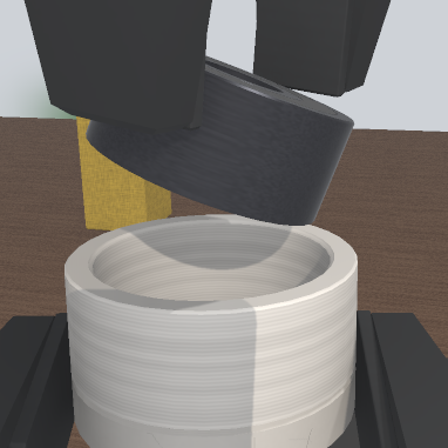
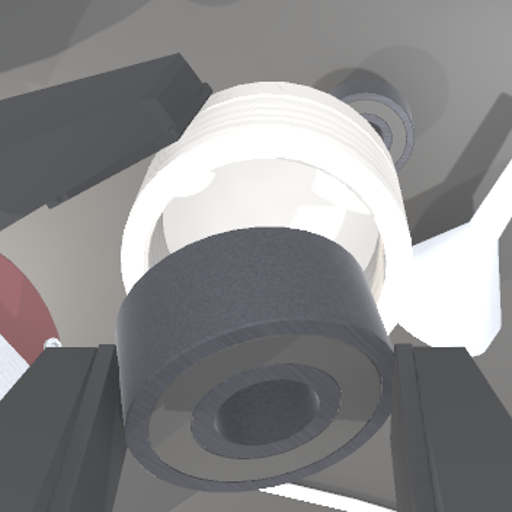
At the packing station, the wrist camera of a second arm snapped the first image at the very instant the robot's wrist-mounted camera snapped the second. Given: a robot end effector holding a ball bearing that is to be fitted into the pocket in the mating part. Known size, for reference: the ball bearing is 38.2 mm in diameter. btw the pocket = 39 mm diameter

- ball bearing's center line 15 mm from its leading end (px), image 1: (236, 84)
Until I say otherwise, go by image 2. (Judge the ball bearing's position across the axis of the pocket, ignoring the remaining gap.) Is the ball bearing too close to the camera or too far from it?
Too far
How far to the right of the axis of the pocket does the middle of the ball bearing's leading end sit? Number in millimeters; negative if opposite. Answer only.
-3
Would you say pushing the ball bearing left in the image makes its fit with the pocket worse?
Yes
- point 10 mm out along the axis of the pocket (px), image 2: (263, 303)
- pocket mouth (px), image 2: (266, 270)
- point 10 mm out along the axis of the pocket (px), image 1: (210, 195)
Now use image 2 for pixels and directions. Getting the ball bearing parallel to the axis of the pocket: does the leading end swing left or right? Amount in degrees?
right, 15 degrees
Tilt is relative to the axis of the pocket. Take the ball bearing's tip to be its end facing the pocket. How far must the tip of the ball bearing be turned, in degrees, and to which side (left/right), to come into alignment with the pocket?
15 degrees, right
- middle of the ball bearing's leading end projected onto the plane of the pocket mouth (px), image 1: (205, 258)
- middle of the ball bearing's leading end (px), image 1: (202, 173)
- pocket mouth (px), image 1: (212, 253)
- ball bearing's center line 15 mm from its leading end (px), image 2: (265, 404)
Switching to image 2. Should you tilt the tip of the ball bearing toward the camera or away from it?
away
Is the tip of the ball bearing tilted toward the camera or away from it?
toward
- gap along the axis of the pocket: 14 mm
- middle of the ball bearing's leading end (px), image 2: (245, 320)
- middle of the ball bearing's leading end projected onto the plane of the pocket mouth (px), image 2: (251, 273)
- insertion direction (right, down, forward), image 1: [0.01, 0.98, 0.21]
